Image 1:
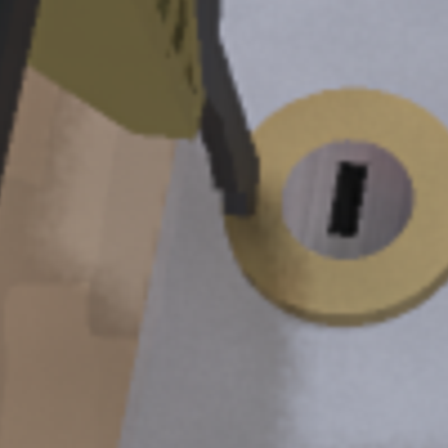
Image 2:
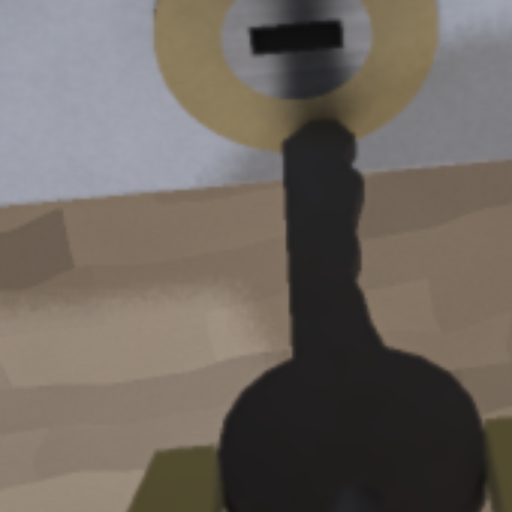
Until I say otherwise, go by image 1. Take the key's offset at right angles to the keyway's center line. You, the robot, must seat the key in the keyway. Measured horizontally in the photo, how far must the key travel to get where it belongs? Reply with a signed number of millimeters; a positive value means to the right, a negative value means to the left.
+10 mm
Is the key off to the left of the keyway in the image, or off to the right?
It's off to the left.
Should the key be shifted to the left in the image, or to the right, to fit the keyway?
It should be shifted to the right.
